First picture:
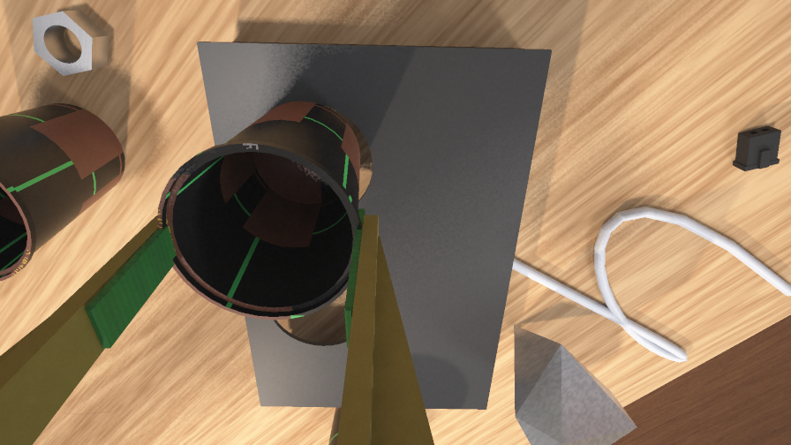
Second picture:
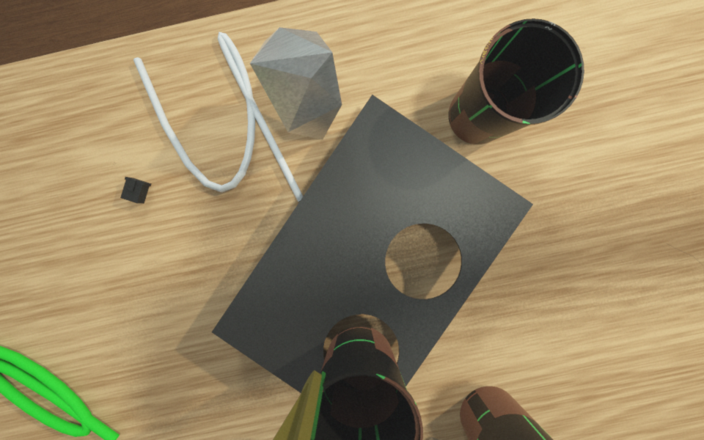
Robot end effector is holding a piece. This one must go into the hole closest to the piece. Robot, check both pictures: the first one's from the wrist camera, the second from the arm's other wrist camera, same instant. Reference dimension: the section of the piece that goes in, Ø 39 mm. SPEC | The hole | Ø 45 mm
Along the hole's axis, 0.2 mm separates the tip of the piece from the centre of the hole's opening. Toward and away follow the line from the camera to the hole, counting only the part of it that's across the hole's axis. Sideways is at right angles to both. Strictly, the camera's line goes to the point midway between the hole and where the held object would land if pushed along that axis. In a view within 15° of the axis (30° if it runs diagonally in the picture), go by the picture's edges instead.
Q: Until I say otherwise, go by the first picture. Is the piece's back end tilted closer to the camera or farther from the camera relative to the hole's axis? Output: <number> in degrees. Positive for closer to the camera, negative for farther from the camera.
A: 0
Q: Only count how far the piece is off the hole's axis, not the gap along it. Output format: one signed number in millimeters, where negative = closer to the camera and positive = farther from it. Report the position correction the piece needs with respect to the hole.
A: 2.4
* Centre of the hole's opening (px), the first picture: (310, 165)
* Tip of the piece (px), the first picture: (305, 156)
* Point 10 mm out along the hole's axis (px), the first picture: (305, 175)
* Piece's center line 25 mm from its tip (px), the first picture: (291, 183)
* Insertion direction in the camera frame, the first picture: [0.00, -0.47, 0.88]
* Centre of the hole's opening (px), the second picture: (361, 352)
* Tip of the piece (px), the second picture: (359, 358)
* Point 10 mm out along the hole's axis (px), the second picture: (361, 360)
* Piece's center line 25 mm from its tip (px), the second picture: (360, 382)
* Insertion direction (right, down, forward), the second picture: [0.01, -0.02, 1.00]
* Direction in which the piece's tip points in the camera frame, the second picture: [0.01, -0.02, 1.00]
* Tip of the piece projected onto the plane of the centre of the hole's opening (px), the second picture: (359, 358)
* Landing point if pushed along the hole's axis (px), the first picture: (306, 156)
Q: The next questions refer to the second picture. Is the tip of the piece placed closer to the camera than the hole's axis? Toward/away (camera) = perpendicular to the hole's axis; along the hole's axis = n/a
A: No
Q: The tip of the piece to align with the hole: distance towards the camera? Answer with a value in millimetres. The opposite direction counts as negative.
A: 3.6
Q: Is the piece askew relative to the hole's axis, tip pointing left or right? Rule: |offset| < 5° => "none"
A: none
